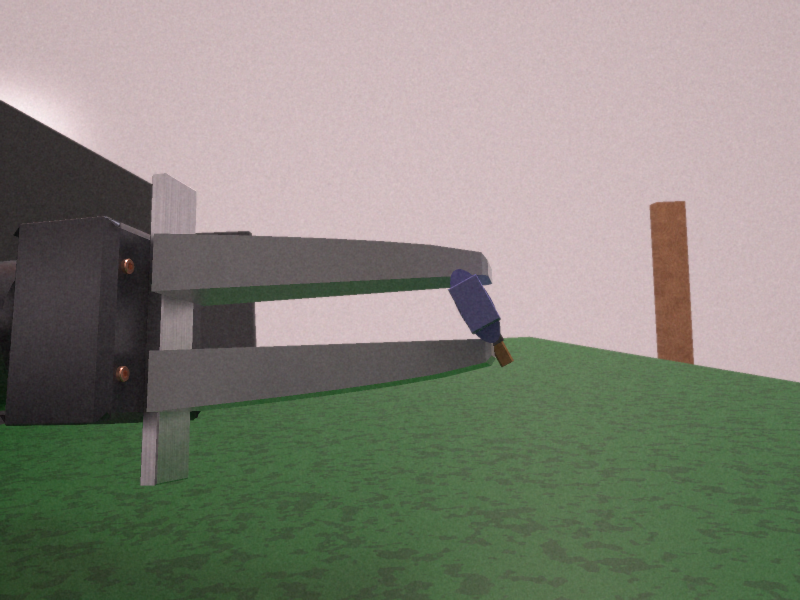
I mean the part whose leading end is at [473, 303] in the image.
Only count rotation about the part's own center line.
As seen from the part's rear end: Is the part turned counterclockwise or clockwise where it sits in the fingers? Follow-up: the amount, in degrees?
clockwise, 27 degrees
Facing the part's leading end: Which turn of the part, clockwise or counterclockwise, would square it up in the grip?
clockwise
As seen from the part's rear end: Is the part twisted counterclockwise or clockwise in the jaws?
clockwise
